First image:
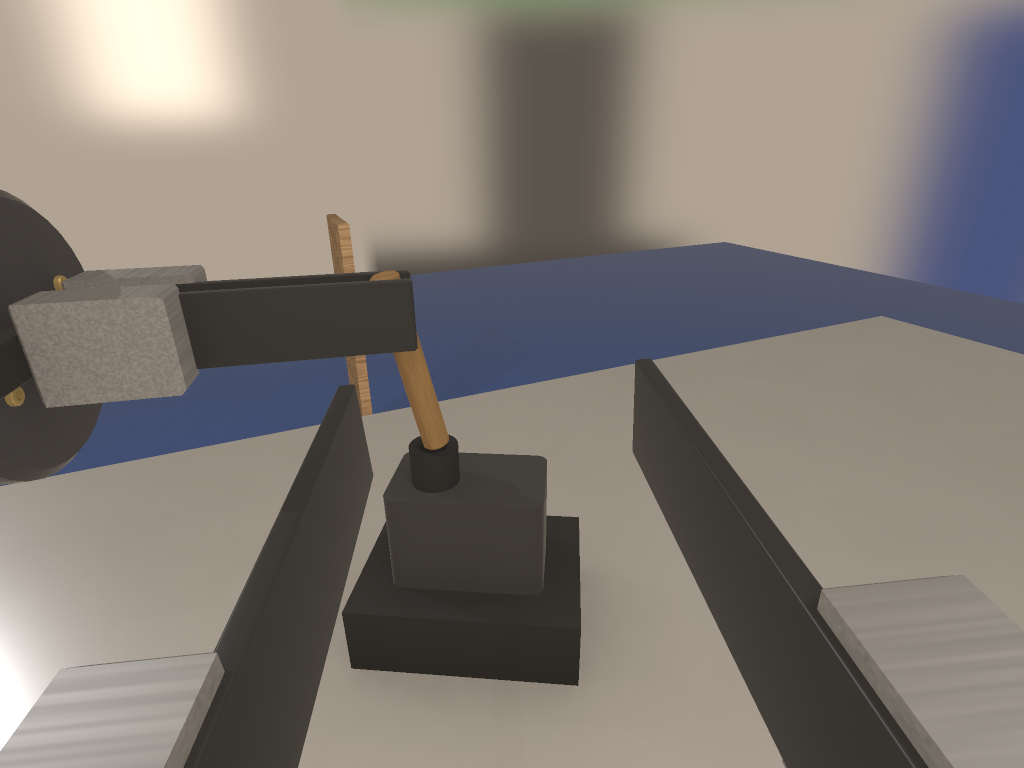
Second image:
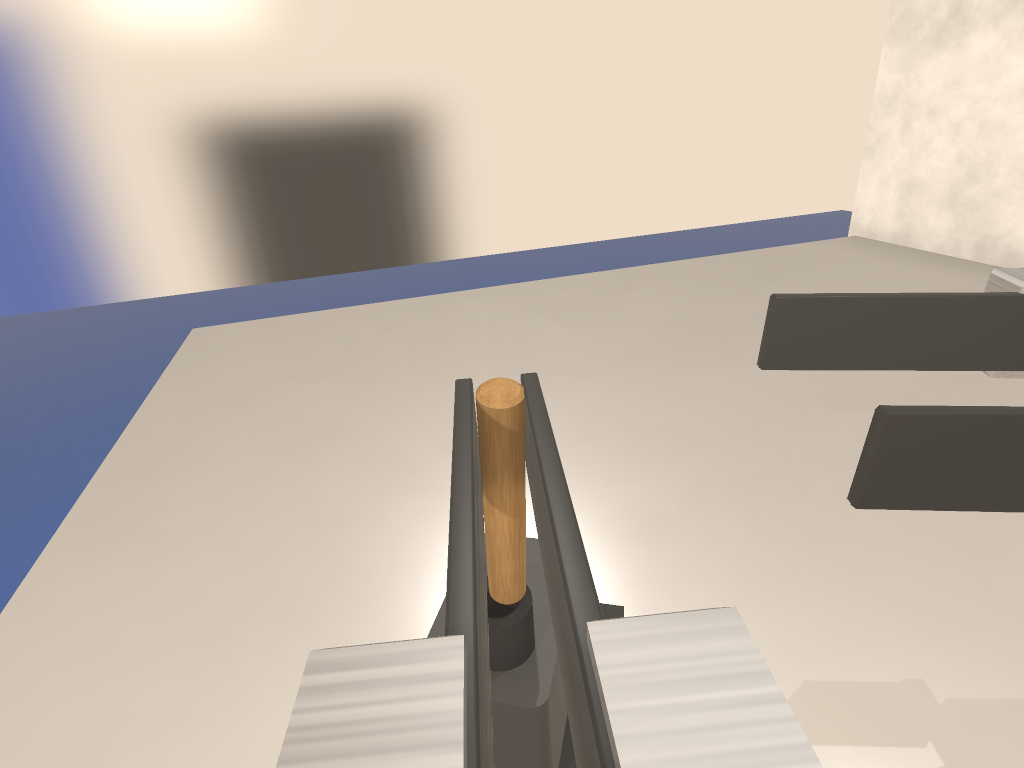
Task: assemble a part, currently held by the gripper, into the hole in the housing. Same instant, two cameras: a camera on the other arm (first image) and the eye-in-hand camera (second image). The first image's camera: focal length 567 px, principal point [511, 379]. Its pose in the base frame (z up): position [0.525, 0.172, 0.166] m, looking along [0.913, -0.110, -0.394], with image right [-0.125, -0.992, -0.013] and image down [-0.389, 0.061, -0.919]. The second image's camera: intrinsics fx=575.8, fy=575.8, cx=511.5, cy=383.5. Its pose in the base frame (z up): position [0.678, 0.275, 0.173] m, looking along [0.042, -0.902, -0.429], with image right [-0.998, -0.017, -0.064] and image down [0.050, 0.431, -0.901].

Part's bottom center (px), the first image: [437, 443]
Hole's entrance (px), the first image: [433, 444]
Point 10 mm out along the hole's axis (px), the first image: [431, 417]
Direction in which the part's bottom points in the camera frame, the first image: [0.20, 0.87, 0.45]
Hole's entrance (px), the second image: [496, 599]
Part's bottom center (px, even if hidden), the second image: [507, 589]
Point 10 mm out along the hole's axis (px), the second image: [493, 566]
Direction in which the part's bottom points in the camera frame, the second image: [0.02, 0.80, 0.60]
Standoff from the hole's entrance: 0.17 cm
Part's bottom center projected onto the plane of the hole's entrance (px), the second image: [508, 595]
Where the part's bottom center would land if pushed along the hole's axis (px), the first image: [437, 448]
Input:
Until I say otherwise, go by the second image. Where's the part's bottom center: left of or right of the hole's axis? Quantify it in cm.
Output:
0.26 cm right
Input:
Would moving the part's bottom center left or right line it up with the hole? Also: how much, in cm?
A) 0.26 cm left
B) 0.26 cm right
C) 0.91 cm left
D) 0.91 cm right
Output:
A
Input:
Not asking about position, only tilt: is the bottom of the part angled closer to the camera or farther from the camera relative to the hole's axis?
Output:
Farther
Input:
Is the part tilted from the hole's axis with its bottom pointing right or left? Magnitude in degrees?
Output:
1.6° left
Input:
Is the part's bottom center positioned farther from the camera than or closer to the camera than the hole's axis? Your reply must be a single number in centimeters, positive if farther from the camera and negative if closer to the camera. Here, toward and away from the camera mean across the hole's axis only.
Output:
0.10
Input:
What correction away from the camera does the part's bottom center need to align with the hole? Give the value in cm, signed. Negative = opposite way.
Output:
-0.10
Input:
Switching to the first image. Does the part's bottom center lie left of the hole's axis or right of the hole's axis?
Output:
Right
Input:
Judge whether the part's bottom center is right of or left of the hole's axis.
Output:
Right
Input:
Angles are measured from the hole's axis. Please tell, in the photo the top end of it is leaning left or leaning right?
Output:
left
